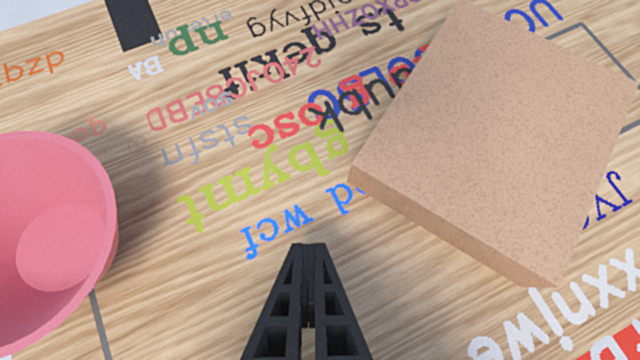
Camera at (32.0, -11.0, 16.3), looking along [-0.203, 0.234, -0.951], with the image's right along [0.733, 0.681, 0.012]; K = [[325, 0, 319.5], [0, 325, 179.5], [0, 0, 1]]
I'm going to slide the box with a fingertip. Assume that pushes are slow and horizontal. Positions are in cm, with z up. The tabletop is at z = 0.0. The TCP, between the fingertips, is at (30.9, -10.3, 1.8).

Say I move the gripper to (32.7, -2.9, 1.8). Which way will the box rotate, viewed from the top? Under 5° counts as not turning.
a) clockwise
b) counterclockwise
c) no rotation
c

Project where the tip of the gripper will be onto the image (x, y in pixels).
(441, 165)

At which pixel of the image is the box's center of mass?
(488, 133)

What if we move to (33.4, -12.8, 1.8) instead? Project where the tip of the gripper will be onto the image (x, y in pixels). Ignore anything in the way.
(311, 343)

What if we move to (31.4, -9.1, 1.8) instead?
(336, 243)
